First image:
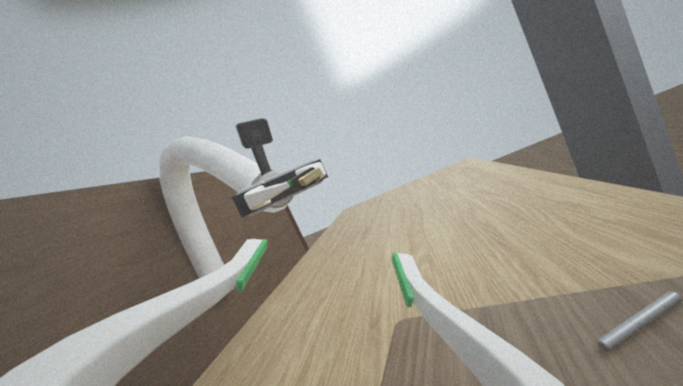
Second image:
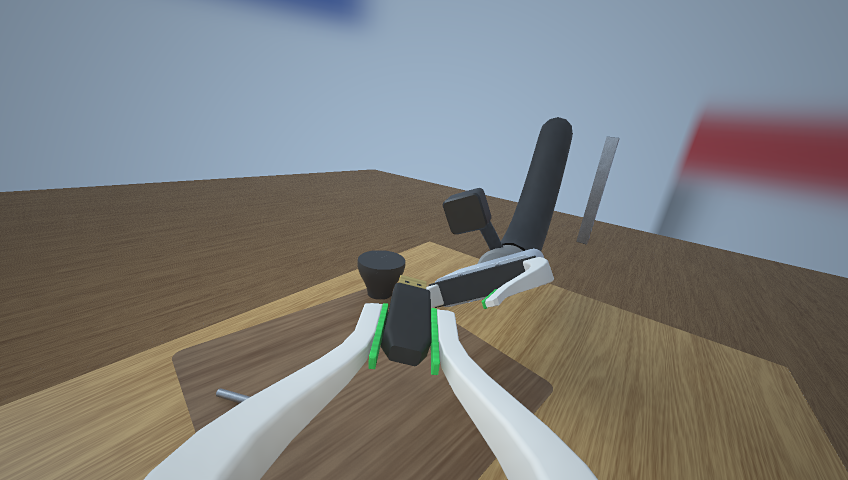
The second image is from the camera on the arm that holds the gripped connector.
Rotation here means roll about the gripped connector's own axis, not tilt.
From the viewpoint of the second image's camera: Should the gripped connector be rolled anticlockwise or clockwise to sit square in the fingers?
anticlockwise

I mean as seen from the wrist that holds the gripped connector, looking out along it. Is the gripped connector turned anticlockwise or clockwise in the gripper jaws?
clockwise
